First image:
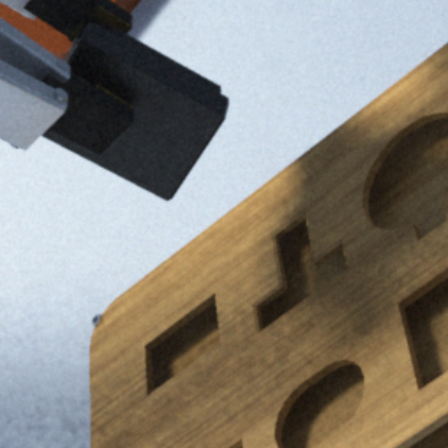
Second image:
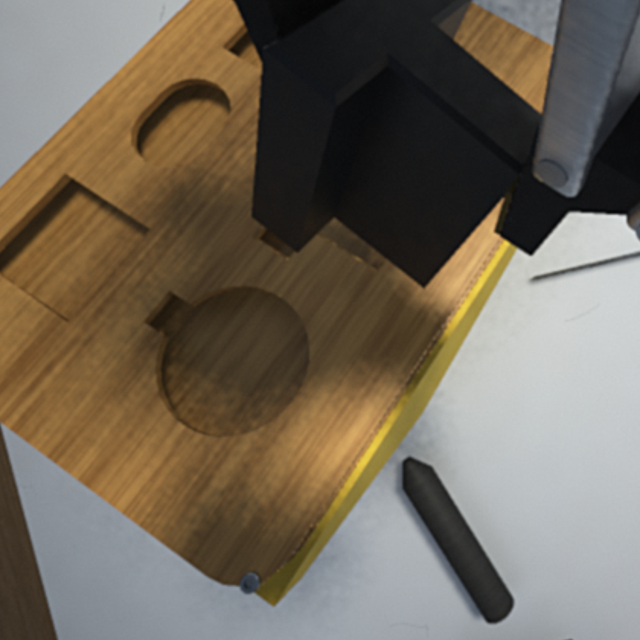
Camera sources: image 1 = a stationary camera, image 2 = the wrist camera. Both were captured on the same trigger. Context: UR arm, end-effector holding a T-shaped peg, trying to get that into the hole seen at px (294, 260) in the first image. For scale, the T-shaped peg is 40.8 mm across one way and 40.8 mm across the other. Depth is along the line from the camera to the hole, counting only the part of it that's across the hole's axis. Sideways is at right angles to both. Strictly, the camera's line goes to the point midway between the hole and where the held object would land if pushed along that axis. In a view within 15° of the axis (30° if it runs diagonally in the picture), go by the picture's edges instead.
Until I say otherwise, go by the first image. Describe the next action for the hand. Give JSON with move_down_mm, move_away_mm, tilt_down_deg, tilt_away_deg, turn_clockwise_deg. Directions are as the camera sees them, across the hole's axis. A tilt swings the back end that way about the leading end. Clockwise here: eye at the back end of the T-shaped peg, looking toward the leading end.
{"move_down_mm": 17.8, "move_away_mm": -21.5, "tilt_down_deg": -9, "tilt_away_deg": -20, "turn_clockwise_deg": -2}
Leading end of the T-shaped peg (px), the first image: (206, 130)
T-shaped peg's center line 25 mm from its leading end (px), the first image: (142, 96)
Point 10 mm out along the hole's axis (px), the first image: (275, 246)
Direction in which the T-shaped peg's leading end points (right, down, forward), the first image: [0.83, 0.45, 0.31]
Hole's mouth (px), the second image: (339, 220)
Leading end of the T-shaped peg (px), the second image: (375, 219)
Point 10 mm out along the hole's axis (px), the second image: (333, 208)
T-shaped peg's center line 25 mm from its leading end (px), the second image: (402, 164)
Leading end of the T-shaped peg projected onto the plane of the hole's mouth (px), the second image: (394, 274)
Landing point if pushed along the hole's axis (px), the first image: (298, 202)
